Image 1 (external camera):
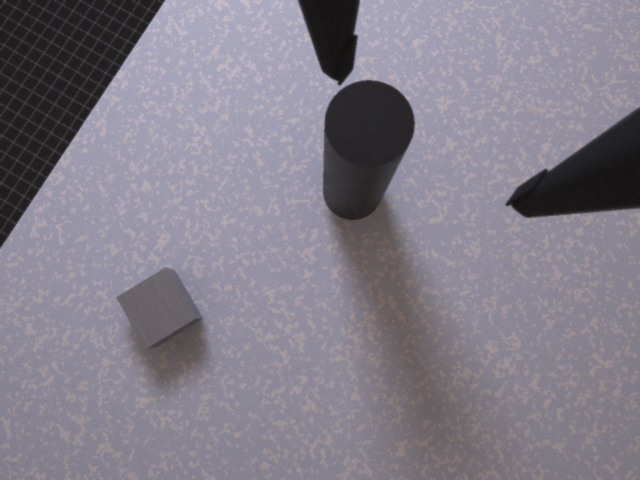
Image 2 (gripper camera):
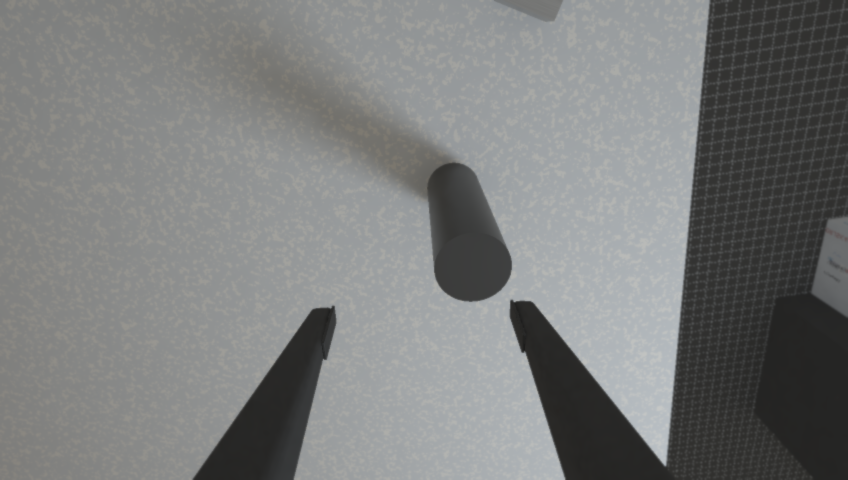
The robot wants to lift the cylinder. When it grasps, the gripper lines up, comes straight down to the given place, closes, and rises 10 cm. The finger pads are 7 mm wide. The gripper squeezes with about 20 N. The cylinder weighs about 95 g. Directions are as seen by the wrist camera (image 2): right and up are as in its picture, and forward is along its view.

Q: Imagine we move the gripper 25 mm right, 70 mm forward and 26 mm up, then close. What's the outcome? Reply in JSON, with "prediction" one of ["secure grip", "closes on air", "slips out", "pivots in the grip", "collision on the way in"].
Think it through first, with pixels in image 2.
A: Open fingertips: (414, 239) and (534, 235)
Their height above the table: 84 mm
Way in: clear.
The fingers overlap it by 28 mm from their tips.
Width at the pads: 34 mm
Once gripped, the pads press on it head-on.
Weight: about 95 g
Center of mass: (461, 220), 2 mm horizontally from the middle of where it's gripped
The pads can hold that.
Answer: {"prediction": "secure grip"}

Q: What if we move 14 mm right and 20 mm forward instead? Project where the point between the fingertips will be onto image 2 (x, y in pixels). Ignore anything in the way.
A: (459, 302)

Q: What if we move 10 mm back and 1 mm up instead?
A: (422, 313)
